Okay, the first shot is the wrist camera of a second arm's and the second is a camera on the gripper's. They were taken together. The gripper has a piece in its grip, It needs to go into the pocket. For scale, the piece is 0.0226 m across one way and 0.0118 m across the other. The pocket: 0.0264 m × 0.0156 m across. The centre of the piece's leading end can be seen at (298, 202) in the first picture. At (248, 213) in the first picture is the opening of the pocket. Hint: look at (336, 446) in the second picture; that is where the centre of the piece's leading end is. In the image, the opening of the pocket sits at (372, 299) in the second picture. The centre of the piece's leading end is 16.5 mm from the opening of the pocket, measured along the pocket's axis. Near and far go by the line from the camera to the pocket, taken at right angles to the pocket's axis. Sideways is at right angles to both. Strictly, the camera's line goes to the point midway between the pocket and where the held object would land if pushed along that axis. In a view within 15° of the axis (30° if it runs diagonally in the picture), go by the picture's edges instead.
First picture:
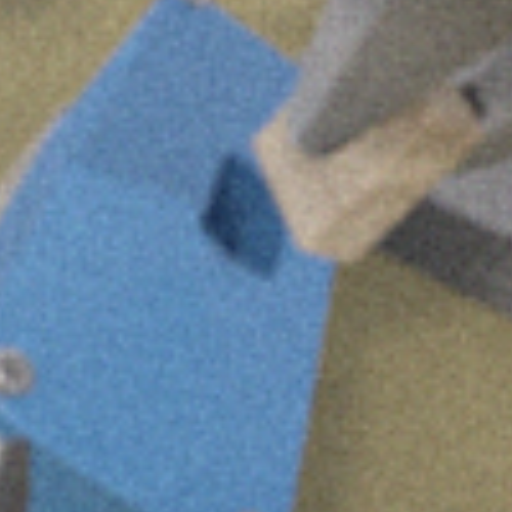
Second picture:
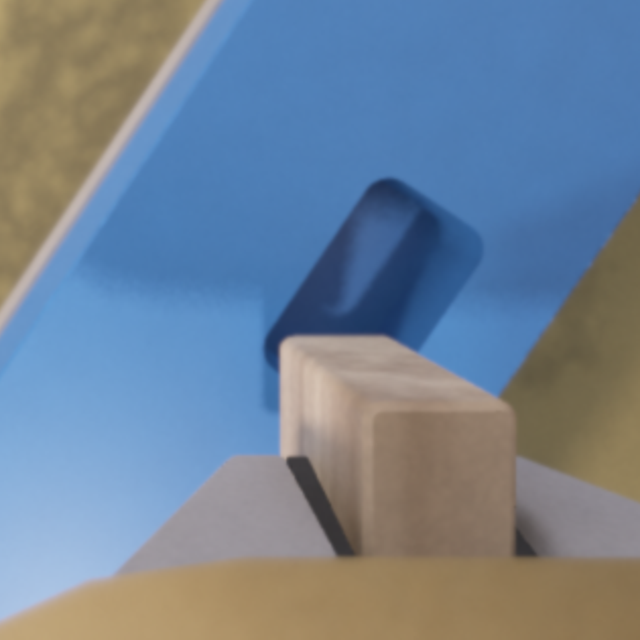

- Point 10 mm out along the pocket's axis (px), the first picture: (284, 177)
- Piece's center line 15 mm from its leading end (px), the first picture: (362, 138)
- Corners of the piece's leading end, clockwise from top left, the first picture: (251, 144), (298, 159), (347, 262), (299, 250)
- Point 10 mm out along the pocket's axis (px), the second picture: (396, 316)
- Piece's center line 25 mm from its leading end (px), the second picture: (420, 530)
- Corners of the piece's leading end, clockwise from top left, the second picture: (284, 341), (388, 341), (387, 550), (284, 551)
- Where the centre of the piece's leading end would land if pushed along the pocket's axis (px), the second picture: (305, 402)
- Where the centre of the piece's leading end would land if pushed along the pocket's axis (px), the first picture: (235, 264)
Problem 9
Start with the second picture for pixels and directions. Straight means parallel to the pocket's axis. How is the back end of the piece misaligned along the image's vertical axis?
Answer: Tilted up
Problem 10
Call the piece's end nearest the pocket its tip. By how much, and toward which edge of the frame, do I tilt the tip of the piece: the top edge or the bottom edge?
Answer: 2.3° toward the top edge
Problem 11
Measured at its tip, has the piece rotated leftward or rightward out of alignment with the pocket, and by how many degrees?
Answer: Leftward, 2.8°
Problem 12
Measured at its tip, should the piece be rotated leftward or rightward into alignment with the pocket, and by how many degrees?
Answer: Rightward, 2.8°
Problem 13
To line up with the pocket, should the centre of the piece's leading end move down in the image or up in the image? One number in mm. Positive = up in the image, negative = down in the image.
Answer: 12
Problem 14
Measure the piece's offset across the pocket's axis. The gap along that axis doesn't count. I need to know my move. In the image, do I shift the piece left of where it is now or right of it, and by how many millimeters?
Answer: Right of it, 8 mm
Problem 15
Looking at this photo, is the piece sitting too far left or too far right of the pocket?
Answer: It's sitting too far left.
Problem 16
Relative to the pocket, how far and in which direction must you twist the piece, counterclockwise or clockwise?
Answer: Twist it 33.5° clockwise.
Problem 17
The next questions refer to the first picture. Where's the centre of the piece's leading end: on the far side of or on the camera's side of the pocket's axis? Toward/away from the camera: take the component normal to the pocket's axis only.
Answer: Camera's side
